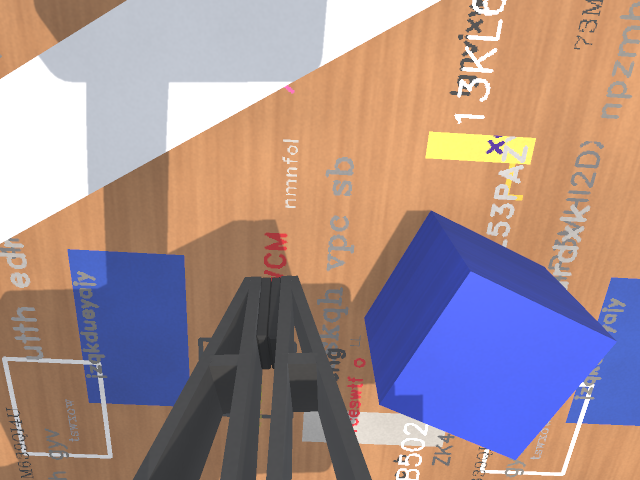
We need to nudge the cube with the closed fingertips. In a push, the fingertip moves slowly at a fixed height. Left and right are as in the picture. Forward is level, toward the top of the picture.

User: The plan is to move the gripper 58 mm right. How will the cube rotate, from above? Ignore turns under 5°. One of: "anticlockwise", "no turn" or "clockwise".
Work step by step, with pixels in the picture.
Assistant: The push goes from (273, 293) to (544, 292).
In the picture, it goes mostly right.
The center of mass is at (470, 327). Projected to the push's height, it's at (488, 360).
The push's line passes above the center of mass.
Pushing right, above the center of mass, turns it clockwise.
Answer: clockwise

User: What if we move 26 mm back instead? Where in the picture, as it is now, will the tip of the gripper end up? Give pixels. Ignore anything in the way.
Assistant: (277, 393)

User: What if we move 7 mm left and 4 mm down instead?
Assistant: (240, 285)
